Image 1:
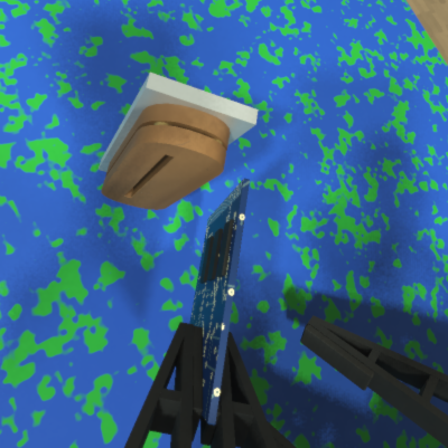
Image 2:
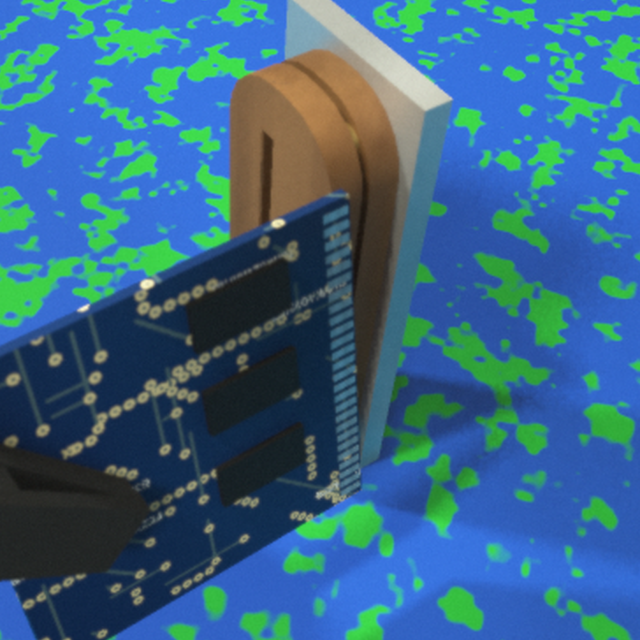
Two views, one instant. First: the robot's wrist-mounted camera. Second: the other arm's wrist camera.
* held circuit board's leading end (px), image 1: [225, 201]
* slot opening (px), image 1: [145, 180]
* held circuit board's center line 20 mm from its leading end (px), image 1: [214, 269]
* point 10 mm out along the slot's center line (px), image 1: [137, 211]
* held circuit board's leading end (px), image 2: [353, 357]
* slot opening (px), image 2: [262, 275]
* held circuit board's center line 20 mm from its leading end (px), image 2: [229, 423]
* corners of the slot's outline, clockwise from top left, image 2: [262, 131], [272, 141], [261, 385], [254, 376]
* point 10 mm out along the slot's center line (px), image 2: [207, 300]
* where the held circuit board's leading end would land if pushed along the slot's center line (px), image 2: [362, 352]
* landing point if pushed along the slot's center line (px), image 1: [226, 197]
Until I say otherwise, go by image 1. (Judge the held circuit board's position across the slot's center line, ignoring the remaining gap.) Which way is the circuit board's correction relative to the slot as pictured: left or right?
Left
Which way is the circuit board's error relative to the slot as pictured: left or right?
Right
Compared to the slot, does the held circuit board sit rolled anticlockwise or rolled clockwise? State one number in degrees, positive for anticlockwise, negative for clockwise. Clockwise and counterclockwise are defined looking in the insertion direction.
11
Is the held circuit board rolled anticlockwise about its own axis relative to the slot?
yes
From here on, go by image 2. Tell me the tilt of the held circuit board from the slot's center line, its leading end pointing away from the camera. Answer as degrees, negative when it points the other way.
0
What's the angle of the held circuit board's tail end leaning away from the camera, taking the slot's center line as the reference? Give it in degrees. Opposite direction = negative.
0
